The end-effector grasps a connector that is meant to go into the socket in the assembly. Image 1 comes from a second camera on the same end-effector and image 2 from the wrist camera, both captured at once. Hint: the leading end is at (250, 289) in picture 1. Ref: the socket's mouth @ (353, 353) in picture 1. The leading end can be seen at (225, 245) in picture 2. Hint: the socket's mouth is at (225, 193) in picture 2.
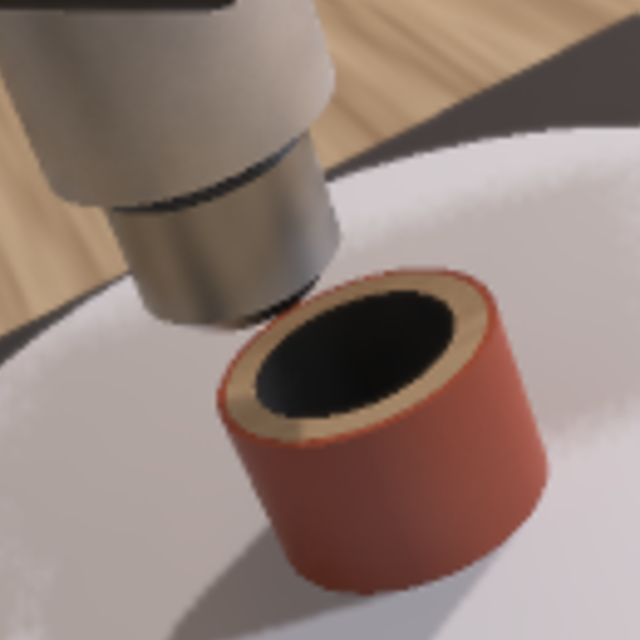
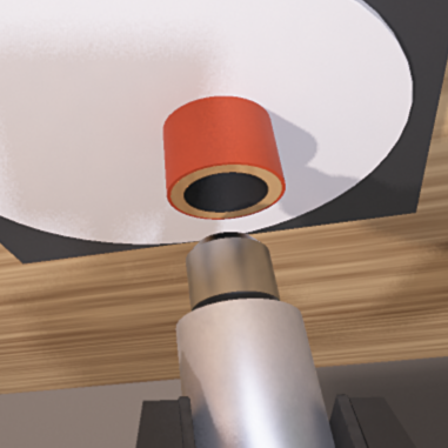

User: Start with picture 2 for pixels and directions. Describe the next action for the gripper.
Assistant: Swing the connector's tail end 3 degrees away from the viewer, pivoting on its leading end. Shift the connector 1.5 mm to the right and 5.4 mm toward the viewer. Then slide it straight in.
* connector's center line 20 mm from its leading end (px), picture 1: (158, 44)
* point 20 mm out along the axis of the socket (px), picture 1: (260, 123)
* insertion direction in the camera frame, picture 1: [0.37, 0.71, 0.60]
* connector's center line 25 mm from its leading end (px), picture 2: (251, 399)
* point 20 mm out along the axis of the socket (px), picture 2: (241, 303)
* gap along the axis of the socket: 7.9 mm
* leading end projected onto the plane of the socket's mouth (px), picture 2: (220, 206)
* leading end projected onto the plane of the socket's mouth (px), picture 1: (286, 373)
